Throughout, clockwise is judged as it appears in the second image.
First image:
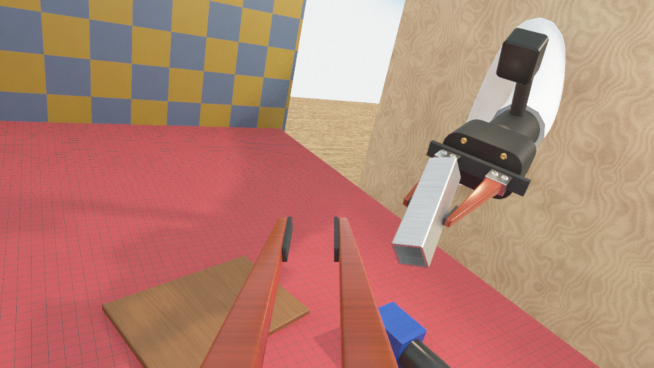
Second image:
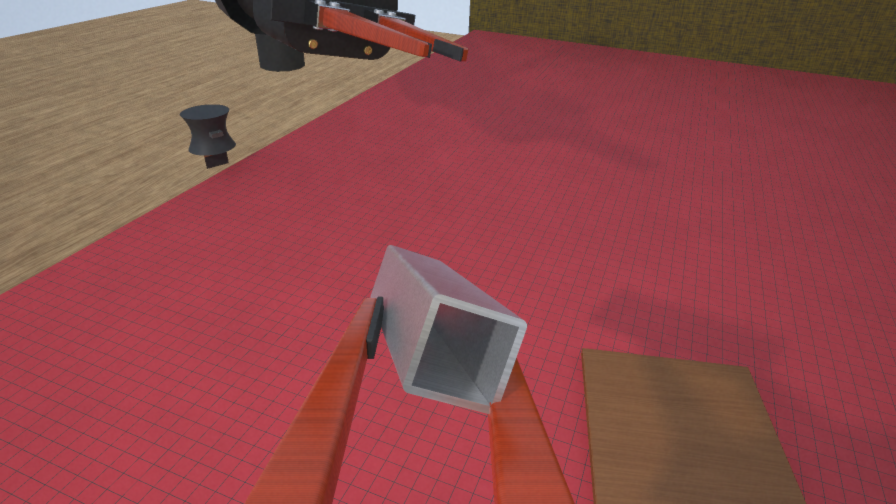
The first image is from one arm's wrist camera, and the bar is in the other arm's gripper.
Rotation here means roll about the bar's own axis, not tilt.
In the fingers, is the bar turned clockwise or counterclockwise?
clockwise

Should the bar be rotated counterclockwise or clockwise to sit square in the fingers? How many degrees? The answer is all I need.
counterclockwise, 19.6°
